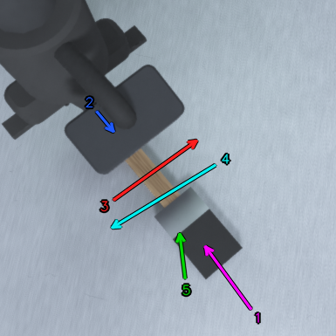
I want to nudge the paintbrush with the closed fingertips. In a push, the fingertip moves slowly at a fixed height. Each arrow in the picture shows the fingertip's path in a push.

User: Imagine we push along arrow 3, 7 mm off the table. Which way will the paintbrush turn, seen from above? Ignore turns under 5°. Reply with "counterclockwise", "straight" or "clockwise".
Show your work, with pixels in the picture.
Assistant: The push goes from (114, 199) to (196, 140).
In the picture, it goes mostly right.
The center of mass is at (175, 205).
The push's line passes above the center of mass.
Pushing right, above the center of mass, turns it clockwise.
Answer: clockwise
